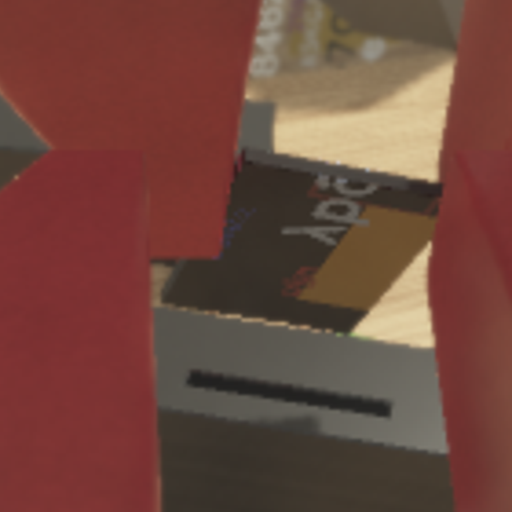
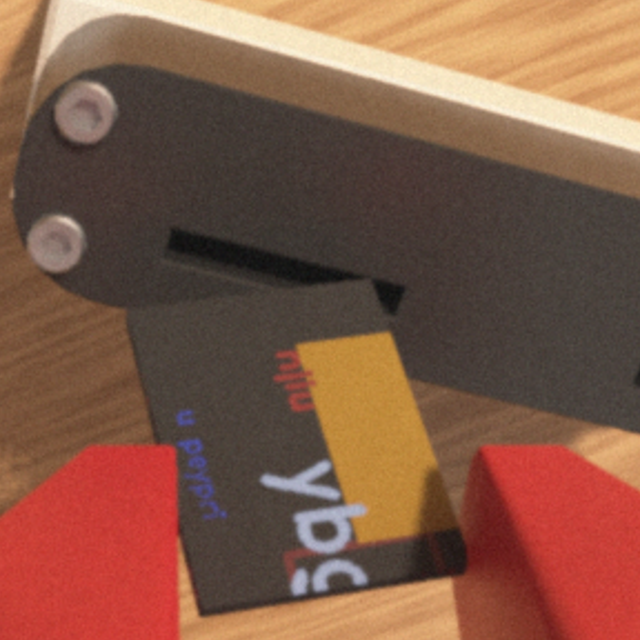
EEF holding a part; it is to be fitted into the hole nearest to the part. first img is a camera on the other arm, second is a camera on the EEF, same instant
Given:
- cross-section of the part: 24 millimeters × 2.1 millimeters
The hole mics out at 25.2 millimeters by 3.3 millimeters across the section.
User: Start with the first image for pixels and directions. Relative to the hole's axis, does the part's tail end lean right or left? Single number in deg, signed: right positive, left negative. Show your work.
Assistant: Leading end at (256,312)
30 mm back along its center line: (348,184)
If it were straight, that would be at (279,81)
The difference has a component of 78.6 px right
At about 9.36 px/mm, that's 78.6 / 9.36 = 8.4 mm
Its tail end leans asin(8.4 / 30) = 16° that way, so its leading end points left
=> 16
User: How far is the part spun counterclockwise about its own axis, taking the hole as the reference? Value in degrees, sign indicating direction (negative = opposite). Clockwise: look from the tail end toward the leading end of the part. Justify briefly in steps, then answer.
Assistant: Across its leading end, its midline runs from (160,297) to (349,328)
Matched to the hole, that would run from (164,275) to (346,349)
So it's rolled about 15° counterclockwise
=> 15
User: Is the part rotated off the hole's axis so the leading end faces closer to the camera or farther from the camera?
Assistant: Farther
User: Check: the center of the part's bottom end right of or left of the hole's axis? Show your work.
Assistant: Leading end at (256,312), hole at (287,392)
Gap along the axis ≈ 10.8 mm
Pushed straight in, it lands at (248,386)
Its miss has a component of 39.0 px left
Scale that way ≈ 8.08 px/mm
Offset = 39.0 / 8.08 = 4.8 mm
=> Left
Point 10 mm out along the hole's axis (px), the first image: (295,324)
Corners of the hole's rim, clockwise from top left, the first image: (189,370), (390,401), (388,416), (184,384)
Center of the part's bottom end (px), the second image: (248,299)
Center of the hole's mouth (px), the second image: (285,274)
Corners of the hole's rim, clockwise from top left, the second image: (171,229), (406,289), (395,318), (163,260)
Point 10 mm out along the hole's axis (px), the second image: (295,308)
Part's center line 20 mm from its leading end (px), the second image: (301,474)
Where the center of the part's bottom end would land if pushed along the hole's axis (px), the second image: (240,263)
